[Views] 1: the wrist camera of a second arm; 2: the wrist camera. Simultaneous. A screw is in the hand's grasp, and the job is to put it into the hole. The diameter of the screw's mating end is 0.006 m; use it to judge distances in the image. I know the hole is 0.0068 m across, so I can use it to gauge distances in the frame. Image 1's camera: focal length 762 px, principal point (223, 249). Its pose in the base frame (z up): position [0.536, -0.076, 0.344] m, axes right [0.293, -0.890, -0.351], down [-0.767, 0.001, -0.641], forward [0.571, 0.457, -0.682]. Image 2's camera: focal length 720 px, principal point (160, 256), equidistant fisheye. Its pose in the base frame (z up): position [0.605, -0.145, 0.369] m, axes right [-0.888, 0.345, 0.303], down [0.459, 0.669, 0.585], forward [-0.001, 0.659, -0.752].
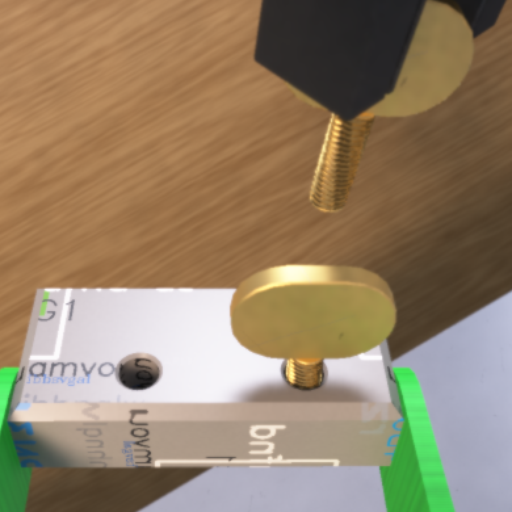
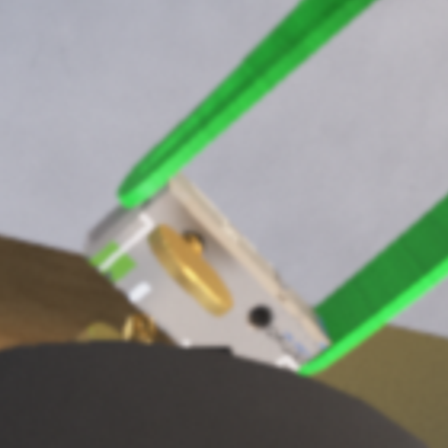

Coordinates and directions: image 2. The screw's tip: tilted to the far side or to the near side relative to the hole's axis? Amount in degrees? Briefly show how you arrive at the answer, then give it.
If it were straight, the screw would be seen about 29° from end-on
It's seen about 22° from end-on
Its rear end leans 29 - 22 = 7° to the near side, so its tip points to the far side
So: 7 deg to the far side

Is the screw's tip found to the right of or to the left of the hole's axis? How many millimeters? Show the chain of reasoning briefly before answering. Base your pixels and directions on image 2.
Tip at (141, 325), hole at (260, 318)
Gap along the axis ≈ 26.4 mm
Pushed straight in, it lands at (142, 272)
Its miss has a component of 110.9 px left
Scale that way ≈ 3.98 px/mm
Offset = 110.9 / 3.98 = 27.9 mm
So: 27.9 mm left

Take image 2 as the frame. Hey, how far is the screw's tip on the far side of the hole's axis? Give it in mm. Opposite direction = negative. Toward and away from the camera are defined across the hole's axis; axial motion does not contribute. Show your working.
Image 2: tip at (141, 325), hole at (260, 318)
Image 1: tip at (326, 200), hole at (139, 371)
Let g be the gap along the axis, d the offset away from image 2's camera, and s the offset to the right in image 2
s ≈ -27.9 mm
In image 2 it looks -5.4 mm out along the axis: 0.5 g + 0.86 d + 0.13 s = -5.4
In image 1 it looks 31.8 mm across the axis (right is positive): -0.74 d - 0.67 s = 31.8
Solving: g = 26.9 mm, d = -17.7 mm
So: -17.7
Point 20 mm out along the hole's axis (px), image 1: (131, 288)
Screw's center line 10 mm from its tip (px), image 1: (342, 151)
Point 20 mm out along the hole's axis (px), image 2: (272, 359)
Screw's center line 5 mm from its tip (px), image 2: (140, 334)
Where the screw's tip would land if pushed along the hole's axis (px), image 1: (311, 313)
